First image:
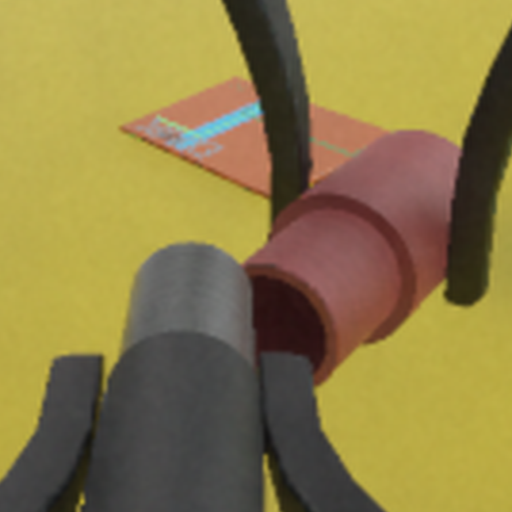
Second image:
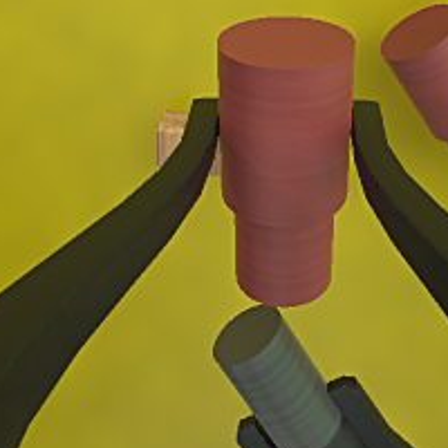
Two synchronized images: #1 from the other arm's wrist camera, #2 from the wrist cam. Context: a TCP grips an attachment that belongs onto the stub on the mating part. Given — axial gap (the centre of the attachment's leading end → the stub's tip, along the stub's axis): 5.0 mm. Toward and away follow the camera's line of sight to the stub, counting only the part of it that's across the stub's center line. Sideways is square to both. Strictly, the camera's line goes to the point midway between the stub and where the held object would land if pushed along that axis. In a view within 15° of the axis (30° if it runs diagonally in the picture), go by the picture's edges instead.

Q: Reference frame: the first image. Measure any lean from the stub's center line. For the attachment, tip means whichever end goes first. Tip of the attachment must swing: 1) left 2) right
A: 2

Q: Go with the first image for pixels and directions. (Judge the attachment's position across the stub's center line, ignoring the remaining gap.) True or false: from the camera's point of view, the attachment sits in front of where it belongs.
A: False

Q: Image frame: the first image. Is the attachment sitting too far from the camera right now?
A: Yes

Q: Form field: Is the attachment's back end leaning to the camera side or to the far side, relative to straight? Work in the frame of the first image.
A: The back end leans 3° to the camera side.

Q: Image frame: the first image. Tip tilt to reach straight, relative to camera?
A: 3° toward the camera.

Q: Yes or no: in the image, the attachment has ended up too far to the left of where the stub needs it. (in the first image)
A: No

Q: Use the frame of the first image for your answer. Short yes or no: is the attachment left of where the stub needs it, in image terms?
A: No

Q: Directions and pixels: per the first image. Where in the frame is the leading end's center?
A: [272, 330]

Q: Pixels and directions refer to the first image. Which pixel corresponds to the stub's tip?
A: [191, 298]

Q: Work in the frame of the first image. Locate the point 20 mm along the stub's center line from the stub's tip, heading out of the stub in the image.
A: [195, 243]

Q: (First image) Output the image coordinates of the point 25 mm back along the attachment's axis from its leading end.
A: [347, 262]

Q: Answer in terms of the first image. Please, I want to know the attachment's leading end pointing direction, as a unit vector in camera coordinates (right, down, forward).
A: [-0.51, 0.39, -0.76]

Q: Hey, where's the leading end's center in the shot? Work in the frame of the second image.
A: [283, 274]

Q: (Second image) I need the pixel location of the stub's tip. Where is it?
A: [246, 333]

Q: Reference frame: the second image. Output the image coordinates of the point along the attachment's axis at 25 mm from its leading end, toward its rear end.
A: [284, 174]

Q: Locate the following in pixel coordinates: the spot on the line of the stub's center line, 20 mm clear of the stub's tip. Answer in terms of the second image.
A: [197, 262]

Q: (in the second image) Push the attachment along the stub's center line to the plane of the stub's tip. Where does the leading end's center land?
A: [294, 291]

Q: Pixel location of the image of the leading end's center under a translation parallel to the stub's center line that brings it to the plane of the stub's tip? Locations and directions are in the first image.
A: [273, 346]
